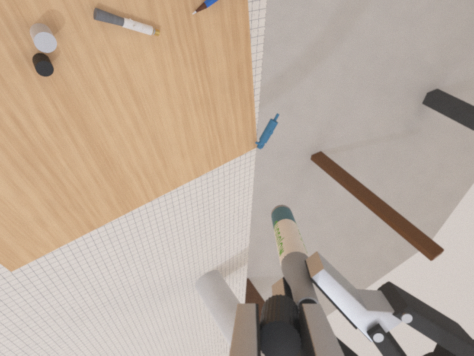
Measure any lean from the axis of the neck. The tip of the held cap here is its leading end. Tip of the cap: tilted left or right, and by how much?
Right by 5°

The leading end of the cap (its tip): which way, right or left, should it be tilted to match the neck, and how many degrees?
Left, 5°

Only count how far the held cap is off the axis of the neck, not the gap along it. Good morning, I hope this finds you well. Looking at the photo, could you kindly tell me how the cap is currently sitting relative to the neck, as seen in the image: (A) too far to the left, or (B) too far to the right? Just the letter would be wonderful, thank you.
A

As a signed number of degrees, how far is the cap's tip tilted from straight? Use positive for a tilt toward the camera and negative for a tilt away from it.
-11°

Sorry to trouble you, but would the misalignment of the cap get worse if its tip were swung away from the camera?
Yes

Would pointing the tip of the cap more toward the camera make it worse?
No
